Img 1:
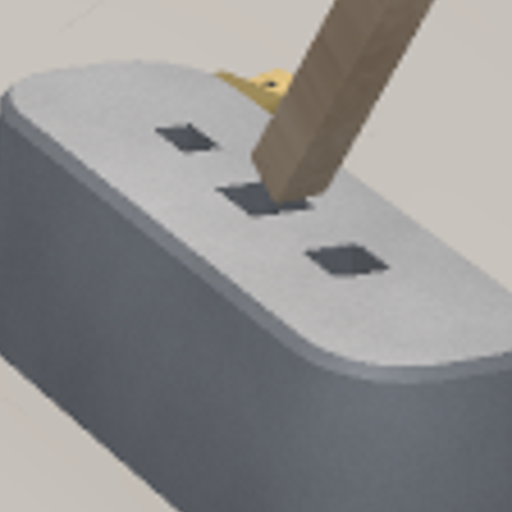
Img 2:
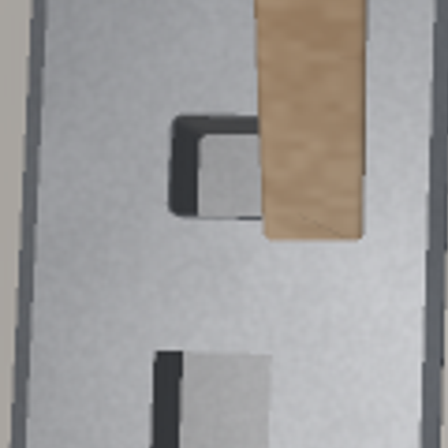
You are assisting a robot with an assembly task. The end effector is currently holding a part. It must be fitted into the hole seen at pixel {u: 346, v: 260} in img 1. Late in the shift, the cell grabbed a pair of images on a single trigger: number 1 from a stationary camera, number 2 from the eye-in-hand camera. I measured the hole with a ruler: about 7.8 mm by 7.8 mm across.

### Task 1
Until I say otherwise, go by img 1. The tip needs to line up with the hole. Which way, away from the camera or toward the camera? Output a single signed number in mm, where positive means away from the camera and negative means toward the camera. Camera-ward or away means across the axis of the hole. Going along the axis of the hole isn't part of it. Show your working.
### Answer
Tip at (286, 176), hole at (346, 260)
Gap along the axis ≈ 10.9 mm
Pushed straight in, it lands at (277, 259)
Its miss has a component of 7.1 px toward the camera
Scale that way ≈ 3.41 px/mm
Offset = 7.1 / 3.41 = 2.1 mm
Final answer: 2.1
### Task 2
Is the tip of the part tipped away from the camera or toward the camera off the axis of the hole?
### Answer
Away
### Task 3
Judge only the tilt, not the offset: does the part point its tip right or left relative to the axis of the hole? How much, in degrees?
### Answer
15° left
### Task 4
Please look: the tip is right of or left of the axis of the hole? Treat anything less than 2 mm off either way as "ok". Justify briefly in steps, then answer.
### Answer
Tip at (286, 176), hole at (346, 260)
Gap along the axis ≈ 10.9 mm
Pushed straight in, it lands at (277, 259)
Its miss has a component of 69.0 px left
Scale that way ≈ 8.41 px/mm
Offset = 69.0 / 8.41 = 8.2 mm
Final answer: Left
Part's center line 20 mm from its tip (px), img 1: (344, 72)
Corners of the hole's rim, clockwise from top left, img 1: (302, 251), (357, 243), (391, 268), (336, 277)
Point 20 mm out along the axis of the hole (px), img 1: (365, 105)
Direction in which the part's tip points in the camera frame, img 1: [-0.28, 0.56, 0.78]
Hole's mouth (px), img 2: (220, 166)
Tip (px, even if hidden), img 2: (314, 201)
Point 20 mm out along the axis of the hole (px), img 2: (198, 153)
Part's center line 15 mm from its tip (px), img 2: (313, 87)
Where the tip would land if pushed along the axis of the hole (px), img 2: (321, 206)
